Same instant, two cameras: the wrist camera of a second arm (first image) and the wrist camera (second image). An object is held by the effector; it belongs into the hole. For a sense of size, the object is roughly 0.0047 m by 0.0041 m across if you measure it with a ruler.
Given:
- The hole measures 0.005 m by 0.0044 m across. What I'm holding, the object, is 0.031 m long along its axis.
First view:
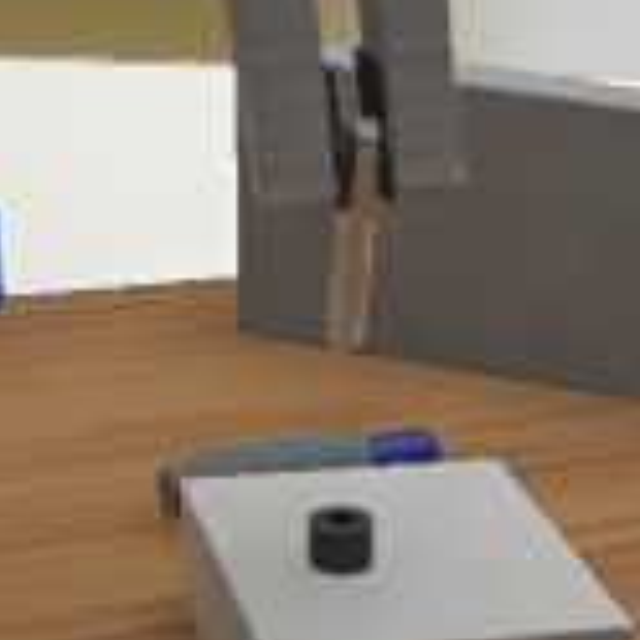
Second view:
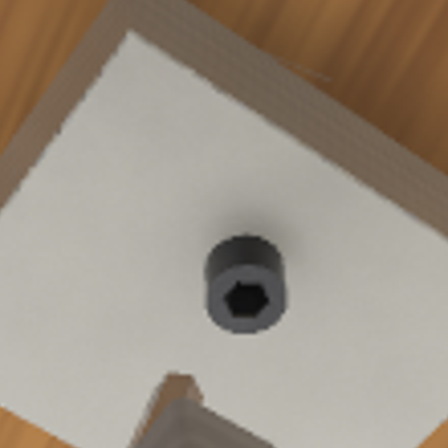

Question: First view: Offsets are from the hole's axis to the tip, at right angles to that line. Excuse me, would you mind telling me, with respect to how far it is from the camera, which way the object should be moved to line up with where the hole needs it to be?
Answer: Farther from the camera

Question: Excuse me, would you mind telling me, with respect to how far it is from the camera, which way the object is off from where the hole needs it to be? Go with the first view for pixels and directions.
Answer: Too near the camera

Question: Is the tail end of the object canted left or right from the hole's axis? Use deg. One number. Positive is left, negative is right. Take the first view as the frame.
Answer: -4

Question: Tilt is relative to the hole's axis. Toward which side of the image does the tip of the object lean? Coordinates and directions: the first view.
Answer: Left

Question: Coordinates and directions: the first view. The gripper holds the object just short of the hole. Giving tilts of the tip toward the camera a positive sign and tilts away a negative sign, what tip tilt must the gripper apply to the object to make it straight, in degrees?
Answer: +13°
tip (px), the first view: (343, 341)
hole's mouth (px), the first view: (341, 518)
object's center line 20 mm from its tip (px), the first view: (357, 202)
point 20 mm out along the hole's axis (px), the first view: (343, 384)
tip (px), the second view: (179, 391)
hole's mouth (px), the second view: (246, 300)
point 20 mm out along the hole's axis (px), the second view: (255, 405)
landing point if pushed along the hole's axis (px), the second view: (177, 230)
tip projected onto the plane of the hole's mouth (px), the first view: (341, 554)

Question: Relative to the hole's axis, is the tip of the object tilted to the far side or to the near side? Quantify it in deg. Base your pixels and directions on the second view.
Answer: Can't tell exactly from this view: somewhere between 20° to the near side and 19° to the far side. A closer look or another angle would help.
